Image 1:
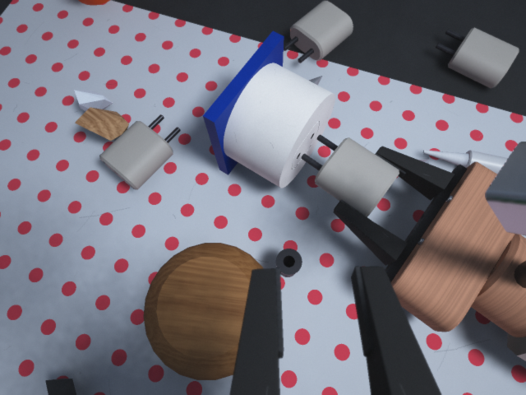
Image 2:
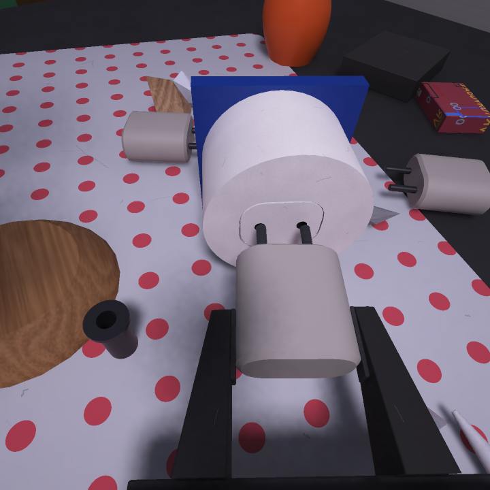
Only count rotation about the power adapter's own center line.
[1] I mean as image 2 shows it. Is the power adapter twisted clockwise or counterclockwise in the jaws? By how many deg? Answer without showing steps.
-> 3 deg clockwise
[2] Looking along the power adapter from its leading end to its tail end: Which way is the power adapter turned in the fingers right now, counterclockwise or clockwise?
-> counterclockwise
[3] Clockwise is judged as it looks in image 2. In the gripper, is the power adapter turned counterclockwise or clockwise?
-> clockwise
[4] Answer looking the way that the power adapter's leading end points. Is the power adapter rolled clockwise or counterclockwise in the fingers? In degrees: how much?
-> 3 deg clockwise
